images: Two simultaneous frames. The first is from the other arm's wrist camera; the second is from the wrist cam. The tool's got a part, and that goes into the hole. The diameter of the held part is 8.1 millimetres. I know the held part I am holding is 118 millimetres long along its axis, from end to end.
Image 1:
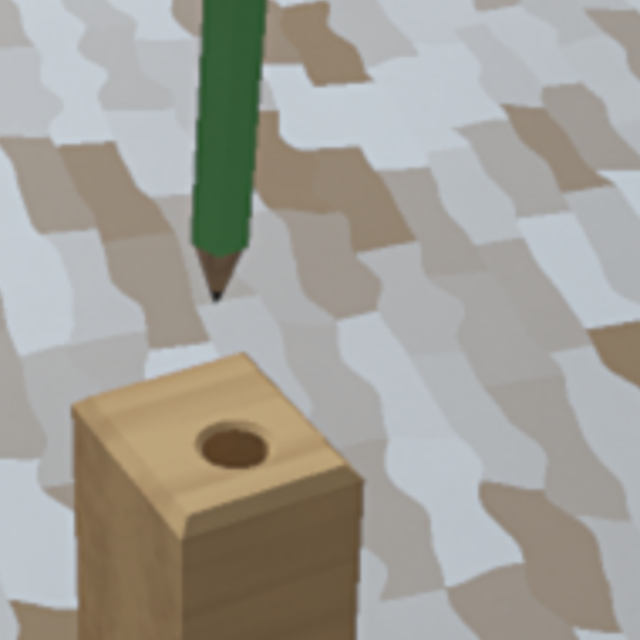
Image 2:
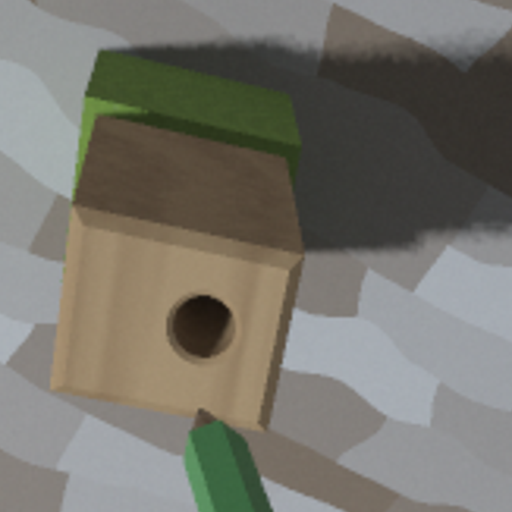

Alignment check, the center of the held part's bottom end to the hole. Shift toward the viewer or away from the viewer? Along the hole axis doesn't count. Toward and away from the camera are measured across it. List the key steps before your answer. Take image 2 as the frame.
Image 2: leading end at (200, 411), hole at (204, 329)
Image 1: leading end at (216, 301), hole at (235, 444)
Let g be the gap along the axis, d the offset away from image 2's camera, and s the offset to the right in image 2
s ≈ -0.4 mm
In image 2 it looks 10.0 mm out along the axis: 0.31 g + 0.95 d = 10.0
In image 1 it looks 17.3 mm out along the axis: 0.8 g - 0.37 d - 0.47 s = 17.3
Solving: g = 22.8 mm, d = 3.1 mm
So: Toward
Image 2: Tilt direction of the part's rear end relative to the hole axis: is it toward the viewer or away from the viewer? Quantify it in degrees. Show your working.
If it were straight, the part would be seen about 21° from end-on
It's seen about 26° from end-on
Its rear end leans 26 - 21 = 5° away from the viewer, so its leading end points toward the viewer
So: 5° away
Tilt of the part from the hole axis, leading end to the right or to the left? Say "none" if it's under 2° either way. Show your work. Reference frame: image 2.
Leading end at (200, 411)
20 mm back along its center line: (226, 486)
If it were straight, that would be at (200, 475)
The difference has a component of 25.8 px to the right
At about 8.6 px/mm, that's 25.8 / 8.6 = 3.0 mm
Its rear end leans asin(3.0 / 20) = 9° that way, so its leading end points to the left
So: Left
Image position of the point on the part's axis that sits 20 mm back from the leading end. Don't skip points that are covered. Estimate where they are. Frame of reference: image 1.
(224, 175)
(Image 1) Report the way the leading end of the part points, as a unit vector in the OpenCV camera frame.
[-0.09, 0.75, 0.65]
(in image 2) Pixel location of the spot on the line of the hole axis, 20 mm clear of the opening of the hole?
(204, 380)
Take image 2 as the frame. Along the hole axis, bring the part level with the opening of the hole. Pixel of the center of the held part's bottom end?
(200, 350)
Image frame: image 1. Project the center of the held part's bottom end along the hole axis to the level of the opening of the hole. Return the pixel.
(214, 451)
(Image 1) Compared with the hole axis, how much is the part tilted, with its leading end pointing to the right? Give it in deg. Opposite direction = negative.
-2
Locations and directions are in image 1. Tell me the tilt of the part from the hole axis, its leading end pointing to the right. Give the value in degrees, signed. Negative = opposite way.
-2
